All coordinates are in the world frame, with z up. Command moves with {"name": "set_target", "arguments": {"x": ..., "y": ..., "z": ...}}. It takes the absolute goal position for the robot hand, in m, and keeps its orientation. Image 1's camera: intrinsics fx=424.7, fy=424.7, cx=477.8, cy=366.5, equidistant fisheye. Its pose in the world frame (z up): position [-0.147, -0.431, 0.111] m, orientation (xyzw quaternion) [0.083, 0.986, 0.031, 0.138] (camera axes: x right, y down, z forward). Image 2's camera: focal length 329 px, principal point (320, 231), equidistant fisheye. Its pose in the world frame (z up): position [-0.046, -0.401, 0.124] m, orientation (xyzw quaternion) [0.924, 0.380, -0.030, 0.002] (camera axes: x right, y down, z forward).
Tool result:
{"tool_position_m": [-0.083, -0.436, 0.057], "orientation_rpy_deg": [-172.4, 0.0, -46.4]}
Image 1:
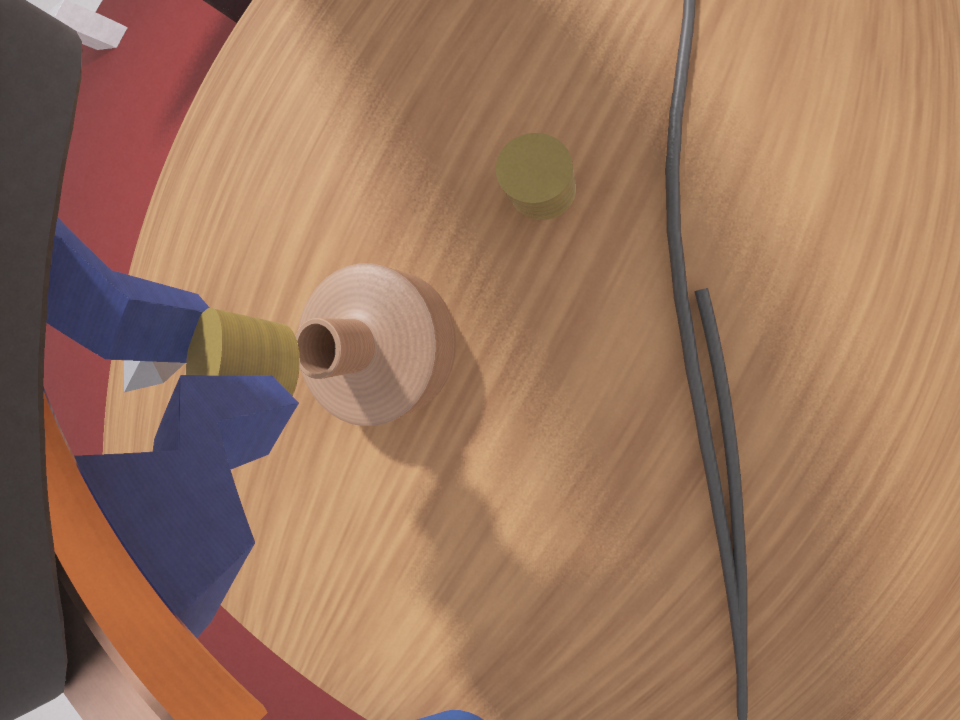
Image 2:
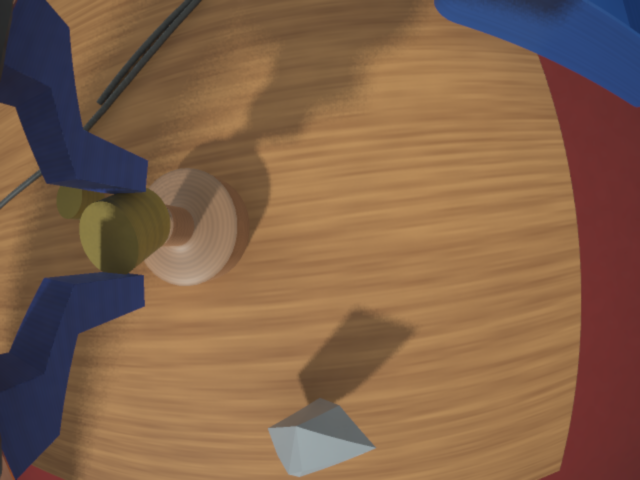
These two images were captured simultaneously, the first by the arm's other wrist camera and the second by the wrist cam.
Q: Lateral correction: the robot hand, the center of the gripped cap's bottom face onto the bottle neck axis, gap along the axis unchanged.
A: {"name": "set_target", "arguments": {"x": -0.085, "y": -0.439, "z": 0.057}}
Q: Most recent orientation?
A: [-172.4, 0.0, -46.4]
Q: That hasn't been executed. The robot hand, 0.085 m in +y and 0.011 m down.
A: {"name": "set_target", "arguments": {"x": -0.083, "y": -0.351, "z": 0.046}}
